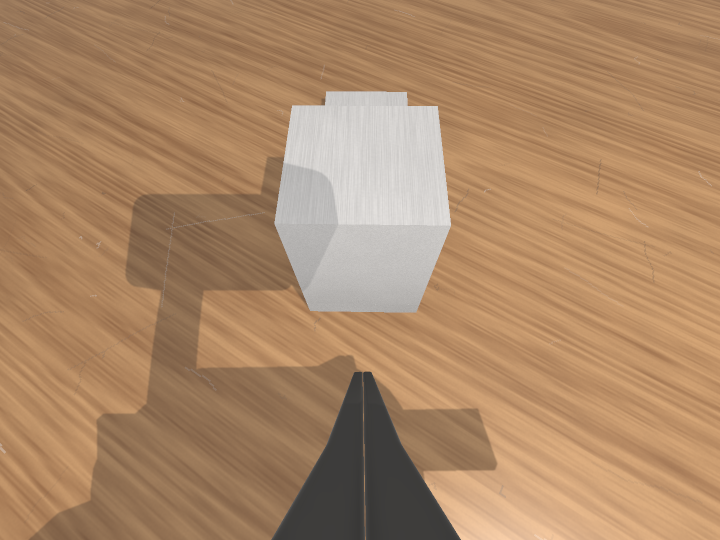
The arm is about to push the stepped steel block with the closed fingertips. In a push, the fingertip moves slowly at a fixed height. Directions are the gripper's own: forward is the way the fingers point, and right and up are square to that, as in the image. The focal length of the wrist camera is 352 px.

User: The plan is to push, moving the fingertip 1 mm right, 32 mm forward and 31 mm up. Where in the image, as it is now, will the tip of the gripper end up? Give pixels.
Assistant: (363, 267)

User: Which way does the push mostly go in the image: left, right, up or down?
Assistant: up

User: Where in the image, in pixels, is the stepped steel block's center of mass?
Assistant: (364, 205)

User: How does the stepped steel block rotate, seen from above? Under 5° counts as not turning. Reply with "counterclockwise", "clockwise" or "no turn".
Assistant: no turn
